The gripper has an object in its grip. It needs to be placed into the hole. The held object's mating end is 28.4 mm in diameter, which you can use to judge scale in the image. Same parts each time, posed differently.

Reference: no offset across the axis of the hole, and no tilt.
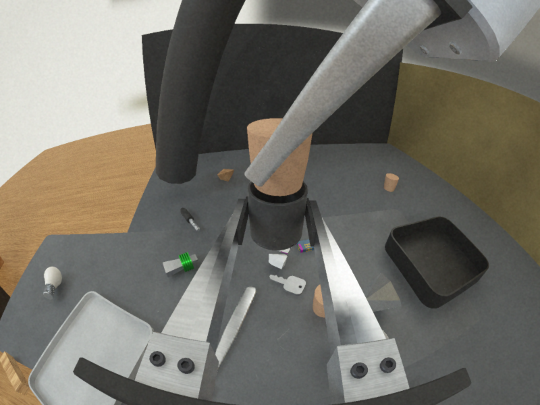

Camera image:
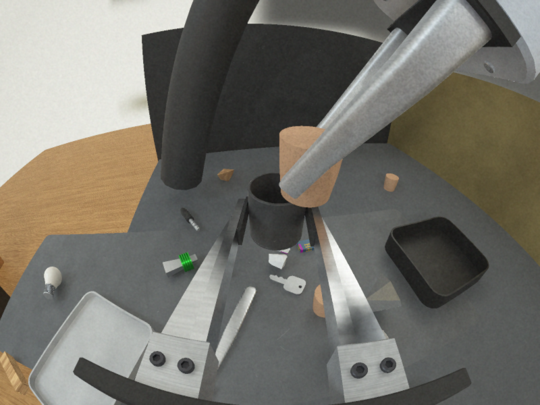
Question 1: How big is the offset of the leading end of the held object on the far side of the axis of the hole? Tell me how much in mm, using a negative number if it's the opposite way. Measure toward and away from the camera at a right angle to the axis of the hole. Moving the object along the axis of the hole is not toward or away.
-4.2

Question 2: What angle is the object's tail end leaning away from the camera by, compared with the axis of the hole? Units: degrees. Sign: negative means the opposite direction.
0

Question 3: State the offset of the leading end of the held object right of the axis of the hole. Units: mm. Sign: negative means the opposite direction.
14.4
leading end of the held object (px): (305, 191)
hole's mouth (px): (277, 186)
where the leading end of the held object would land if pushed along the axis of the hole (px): (305, 193)
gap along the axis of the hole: 0.9 mm

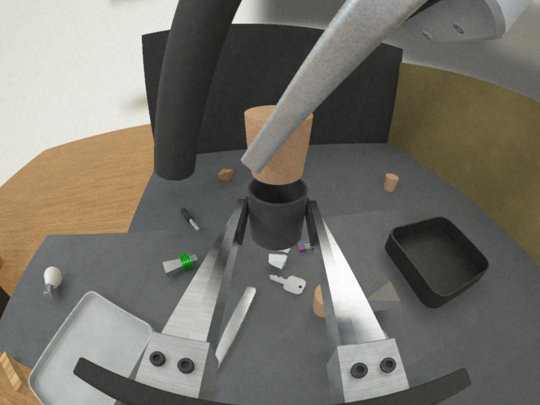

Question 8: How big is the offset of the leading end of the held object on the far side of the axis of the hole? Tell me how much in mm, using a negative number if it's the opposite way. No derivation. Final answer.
-2.0

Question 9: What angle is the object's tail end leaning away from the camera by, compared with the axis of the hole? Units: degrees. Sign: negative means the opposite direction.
0

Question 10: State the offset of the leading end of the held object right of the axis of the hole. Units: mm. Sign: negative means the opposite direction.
-0.8
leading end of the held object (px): (276, 171)
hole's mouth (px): (277, 186)
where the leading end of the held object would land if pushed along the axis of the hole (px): (276, 188)
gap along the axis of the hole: 10.4 mm

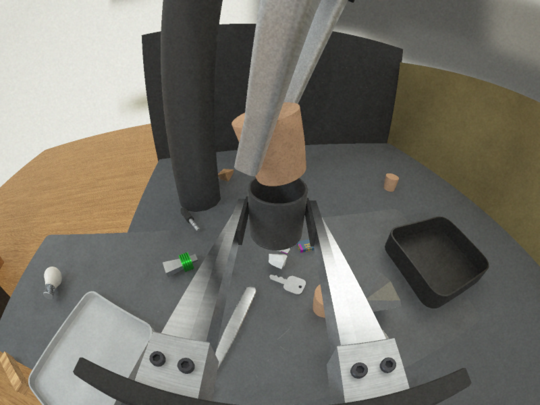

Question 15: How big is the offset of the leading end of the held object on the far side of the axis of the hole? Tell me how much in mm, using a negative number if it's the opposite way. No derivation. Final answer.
-3.1

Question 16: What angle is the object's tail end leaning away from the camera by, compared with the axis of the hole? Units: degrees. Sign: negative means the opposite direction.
-2

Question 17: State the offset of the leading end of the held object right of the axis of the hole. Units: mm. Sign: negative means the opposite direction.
1.2
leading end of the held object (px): (280, 170)
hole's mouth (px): (277, 186)
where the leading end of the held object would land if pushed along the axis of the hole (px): (280, 190)
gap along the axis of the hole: 11.4 mm

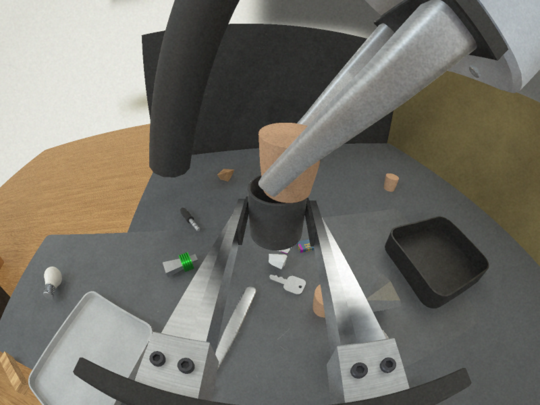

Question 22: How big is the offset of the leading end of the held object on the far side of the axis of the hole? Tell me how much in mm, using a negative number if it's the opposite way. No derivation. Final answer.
-1.5

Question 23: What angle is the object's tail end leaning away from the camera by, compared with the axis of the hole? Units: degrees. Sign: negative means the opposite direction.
-3

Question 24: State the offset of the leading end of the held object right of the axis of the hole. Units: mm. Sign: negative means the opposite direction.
4.8
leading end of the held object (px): (286, 187)
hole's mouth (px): (277, 186)
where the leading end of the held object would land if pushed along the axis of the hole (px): (286, 188)
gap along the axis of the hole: 0.9 mm

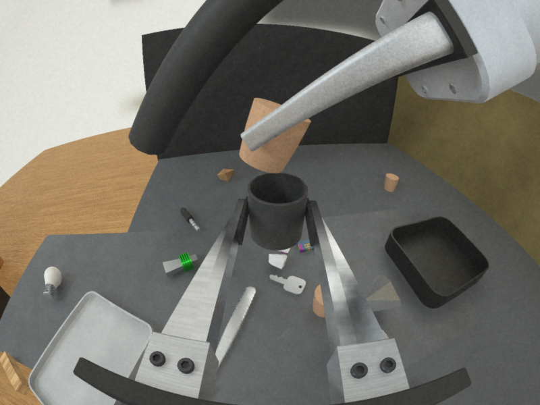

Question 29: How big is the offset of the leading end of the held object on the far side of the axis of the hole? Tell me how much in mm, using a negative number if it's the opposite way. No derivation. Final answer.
8.6

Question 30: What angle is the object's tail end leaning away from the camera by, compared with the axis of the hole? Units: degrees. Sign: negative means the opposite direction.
4

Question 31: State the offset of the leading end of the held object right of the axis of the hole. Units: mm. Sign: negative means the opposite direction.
-8.8
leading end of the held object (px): (261, 160)
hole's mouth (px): (277, 186)
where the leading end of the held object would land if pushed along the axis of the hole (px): (261, 178)
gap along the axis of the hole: 11.0 mm

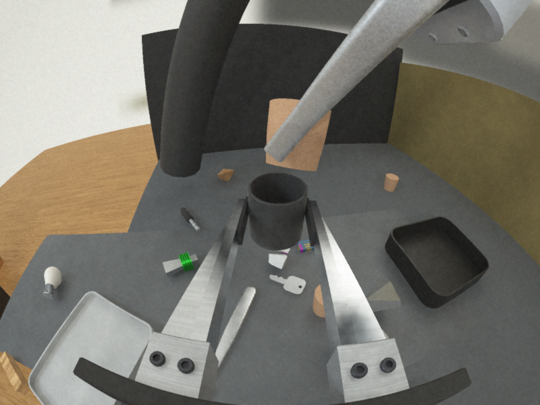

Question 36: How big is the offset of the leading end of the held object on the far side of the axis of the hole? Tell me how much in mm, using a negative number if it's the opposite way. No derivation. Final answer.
-1.4

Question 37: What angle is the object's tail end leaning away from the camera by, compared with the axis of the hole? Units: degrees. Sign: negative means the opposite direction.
23

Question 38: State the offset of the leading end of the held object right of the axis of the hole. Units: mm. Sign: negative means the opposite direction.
6.1
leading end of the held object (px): (291, 166)
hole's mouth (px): (277, 186)
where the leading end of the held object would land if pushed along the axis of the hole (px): (289, 188)
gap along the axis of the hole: 13.5 mm

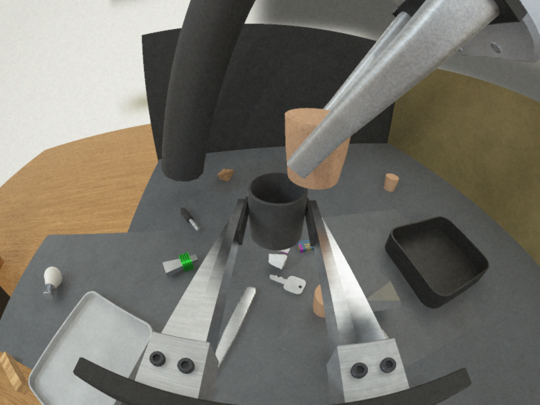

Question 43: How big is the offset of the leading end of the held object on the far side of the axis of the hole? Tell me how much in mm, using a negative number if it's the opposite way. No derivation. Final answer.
-2.9

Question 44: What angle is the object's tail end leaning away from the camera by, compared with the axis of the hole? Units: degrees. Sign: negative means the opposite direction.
0

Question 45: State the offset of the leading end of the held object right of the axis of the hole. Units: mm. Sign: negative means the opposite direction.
17.3
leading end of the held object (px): (313, 175)
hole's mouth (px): (277, 186)
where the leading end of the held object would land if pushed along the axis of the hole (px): (310, 192)
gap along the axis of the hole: 10.4 mm
